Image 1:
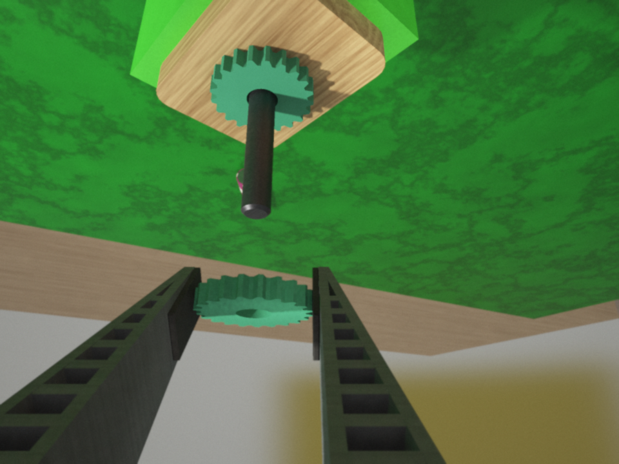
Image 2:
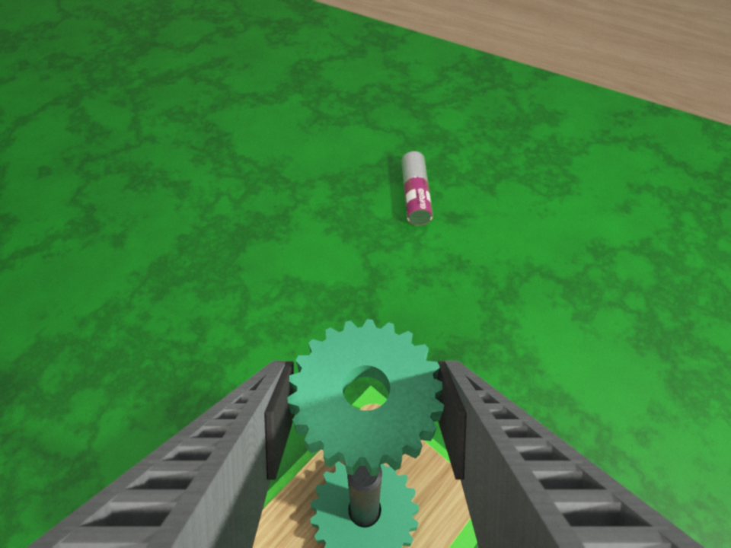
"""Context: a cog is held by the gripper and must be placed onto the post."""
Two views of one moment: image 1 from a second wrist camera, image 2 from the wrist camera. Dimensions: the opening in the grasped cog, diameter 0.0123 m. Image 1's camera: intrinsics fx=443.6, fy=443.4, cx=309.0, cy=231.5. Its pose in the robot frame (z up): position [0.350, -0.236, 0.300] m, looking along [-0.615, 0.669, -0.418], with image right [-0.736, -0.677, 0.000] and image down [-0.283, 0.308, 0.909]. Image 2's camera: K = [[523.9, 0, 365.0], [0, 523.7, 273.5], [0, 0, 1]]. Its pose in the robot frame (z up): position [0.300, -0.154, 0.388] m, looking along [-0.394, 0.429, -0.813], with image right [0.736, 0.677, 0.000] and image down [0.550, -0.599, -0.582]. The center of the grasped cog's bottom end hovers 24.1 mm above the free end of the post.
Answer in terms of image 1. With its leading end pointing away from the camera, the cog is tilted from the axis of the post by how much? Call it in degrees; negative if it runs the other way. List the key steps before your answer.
Leading end at (255, 293)
10 mm back along its center line: (253, 321)
If it were straight, that would be at (253, 321)
The difference has a component of 0.0 px closer to the camera
At about 0.69 px/mm, that's 0.0 / 0.69 = 0.0 mm
Its tail end leans asin(0.0 / 10) = 0° that way
Answer: 0
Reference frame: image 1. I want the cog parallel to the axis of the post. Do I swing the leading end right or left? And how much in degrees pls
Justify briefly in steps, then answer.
Leading end at (255, 293)
10 mm back along its center line: (253, 321)
If it were straight, that would be at (253, 321)
The difference has a component of 0.1 px left
At about 2.99 px/mm, that's 0.1 / 2.99 = 0.0 mm
Its tail end leans asin(0.0 / 10) = 0° that way
Answer: 0 degrees
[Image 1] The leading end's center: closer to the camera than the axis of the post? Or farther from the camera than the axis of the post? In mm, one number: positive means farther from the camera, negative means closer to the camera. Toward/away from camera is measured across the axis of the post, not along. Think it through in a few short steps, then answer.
Image 1: leading end at (255, 293), post at (255, 214)
Image 2: leading end at (366, 398), post at (364, 472)
Let g be the gap along the axis, d the offset away from image 1's camera, and s the offset to the right in image 1
s ≈ 1.2 mm
In image 1 it looks 27.3 mm out along the axis: 0.89 g + 0.45 d = 27.3
In image 2 it looks 18.5 mm out along the axis: 0.26 g + 0.96 d + 0.13 s = 18.5
Solving: g = 24.3 mm, d = 12.5 mm
Answer: 12.5
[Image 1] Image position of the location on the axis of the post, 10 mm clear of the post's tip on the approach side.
(254, 240)
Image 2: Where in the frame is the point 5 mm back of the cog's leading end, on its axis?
(366, 390)
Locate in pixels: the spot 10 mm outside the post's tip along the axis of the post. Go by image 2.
(364, 462)
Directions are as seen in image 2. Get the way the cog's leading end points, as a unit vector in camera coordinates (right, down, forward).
[0.00, 0.58, 0.82]
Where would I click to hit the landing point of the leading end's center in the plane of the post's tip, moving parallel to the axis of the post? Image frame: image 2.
(366, 429)
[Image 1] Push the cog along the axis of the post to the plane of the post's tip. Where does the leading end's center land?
(258, 229)
